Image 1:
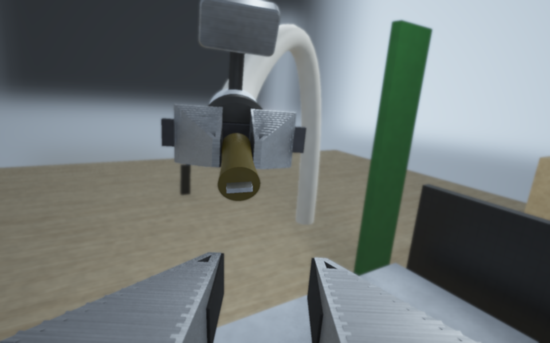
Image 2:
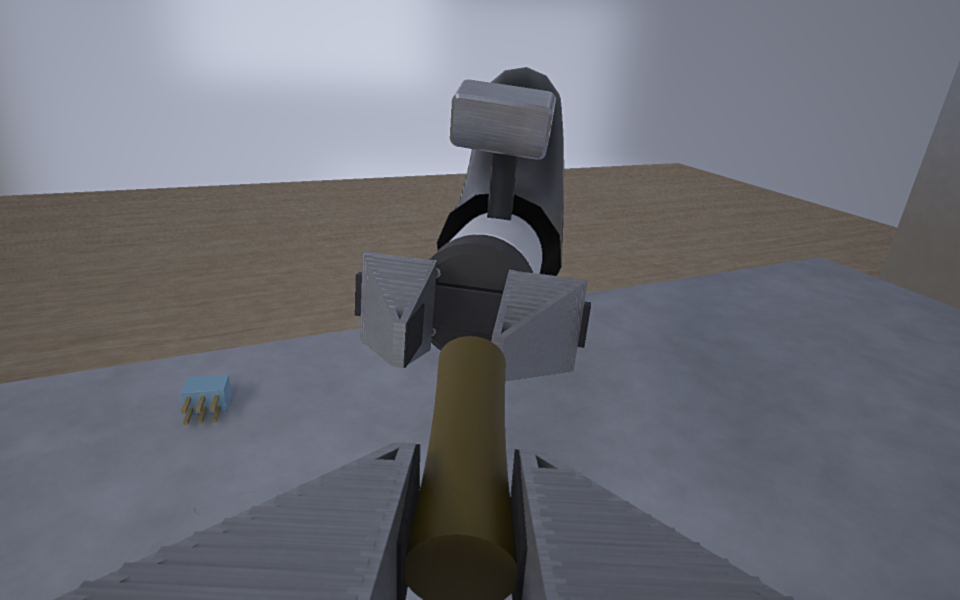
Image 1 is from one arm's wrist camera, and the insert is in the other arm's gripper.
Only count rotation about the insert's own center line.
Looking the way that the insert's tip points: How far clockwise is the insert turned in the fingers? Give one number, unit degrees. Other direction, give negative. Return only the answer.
6
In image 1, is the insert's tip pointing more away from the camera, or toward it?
Toward
